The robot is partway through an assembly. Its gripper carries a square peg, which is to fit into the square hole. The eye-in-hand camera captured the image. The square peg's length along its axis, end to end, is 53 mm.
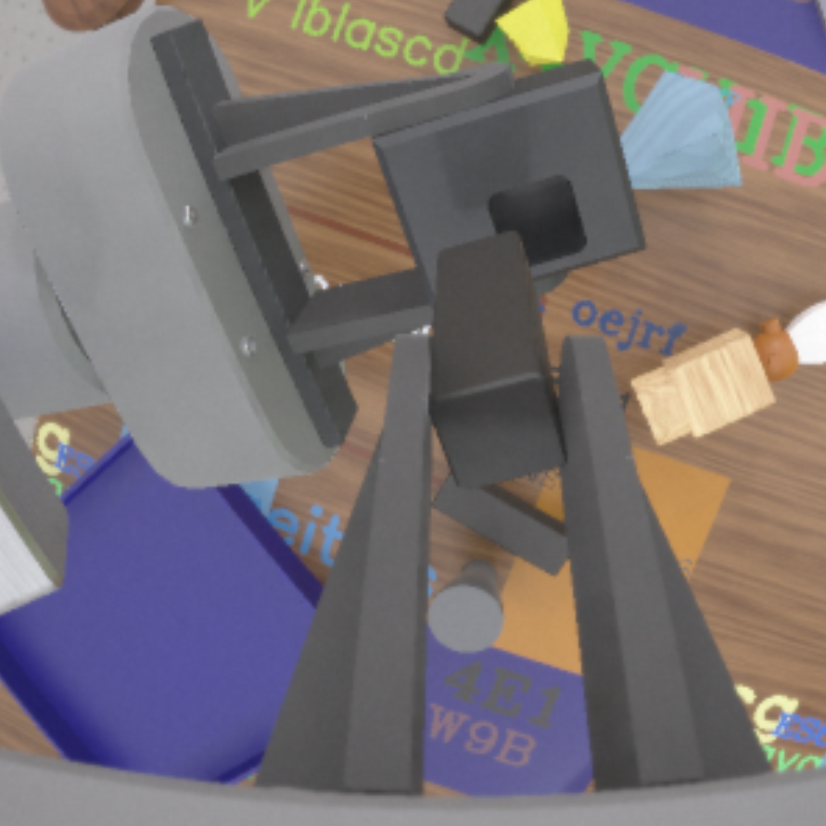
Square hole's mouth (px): (537, 223)
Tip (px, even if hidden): (488, 276)
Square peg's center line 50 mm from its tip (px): (498, 423)
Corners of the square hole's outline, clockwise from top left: (484, 196), (568, 171), (589, 249), (508, 273)
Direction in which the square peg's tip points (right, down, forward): [-0.03, -0.40, 0.92]
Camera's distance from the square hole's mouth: 17.8 cm
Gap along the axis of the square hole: 21.3 mm
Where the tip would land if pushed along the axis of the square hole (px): (485, 236)
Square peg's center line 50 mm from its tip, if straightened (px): (498, 423)
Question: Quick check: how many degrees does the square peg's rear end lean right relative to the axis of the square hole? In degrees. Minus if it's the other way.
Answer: 0
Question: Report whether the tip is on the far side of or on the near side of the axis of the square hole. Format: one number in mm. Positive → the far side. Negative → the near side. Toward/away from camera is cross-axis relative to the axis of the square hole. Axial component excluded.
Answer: 1.2
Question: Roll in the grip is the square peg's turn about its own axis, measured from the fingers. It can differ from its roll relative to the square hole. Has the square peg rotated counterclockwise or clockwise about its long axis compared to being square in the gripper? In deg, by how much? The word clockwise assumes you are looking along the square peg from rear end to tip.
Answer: Counterclockwise, 17°
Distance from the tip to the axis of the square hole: 11.5 mm
